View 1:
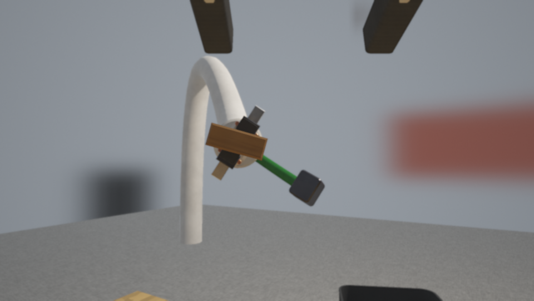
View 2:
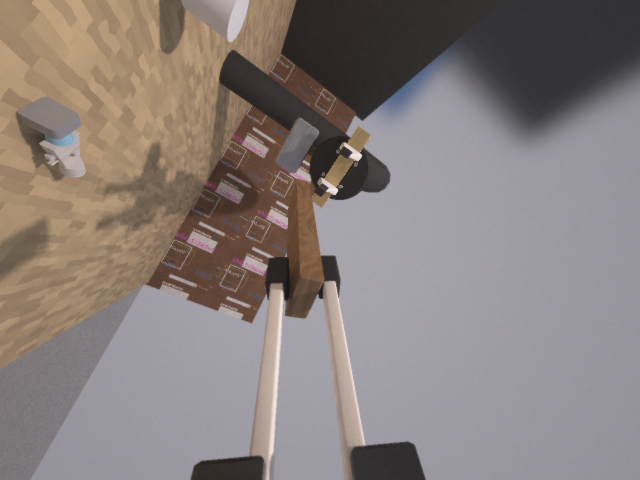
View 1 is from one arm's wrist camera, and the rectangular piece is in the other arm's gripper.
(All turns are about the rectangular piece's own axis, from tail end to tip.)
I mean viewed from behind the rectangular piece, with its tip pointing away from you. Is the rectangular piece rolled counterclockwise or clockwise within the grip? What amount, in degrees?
Clockwise, 17°

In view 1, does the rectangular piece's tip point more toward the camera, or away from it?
Toward

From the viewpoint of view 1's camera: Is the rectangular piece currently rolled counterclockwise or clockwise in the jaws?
Counterclockwise
